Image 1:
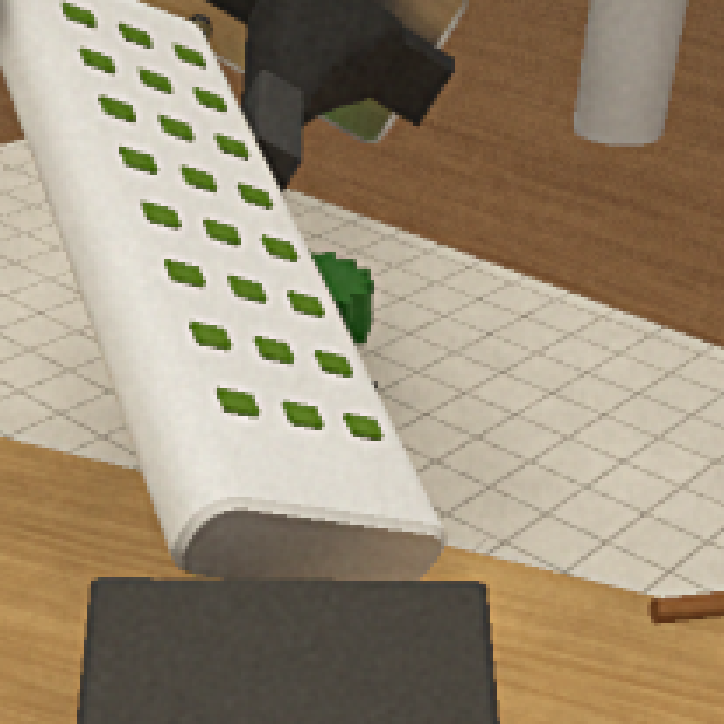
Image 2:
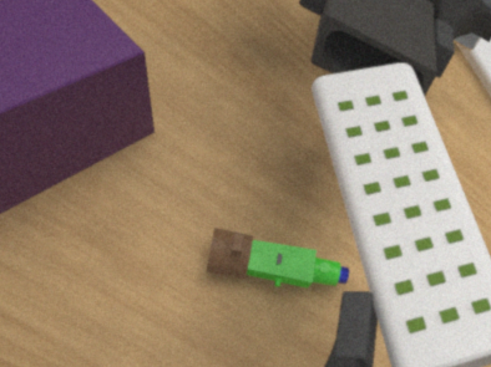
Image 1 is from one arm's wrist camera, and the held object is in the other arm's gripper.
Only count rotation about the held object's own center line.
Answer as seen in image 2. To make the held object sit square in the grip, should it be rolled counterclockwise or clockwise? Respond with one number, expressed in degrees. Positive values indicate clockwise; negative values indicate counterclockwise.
-2
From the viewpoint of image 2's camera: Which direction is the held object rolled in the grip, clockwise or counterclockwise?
clockwise
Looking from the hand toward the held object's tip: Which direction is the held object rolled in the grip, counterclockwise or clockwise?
clockwise
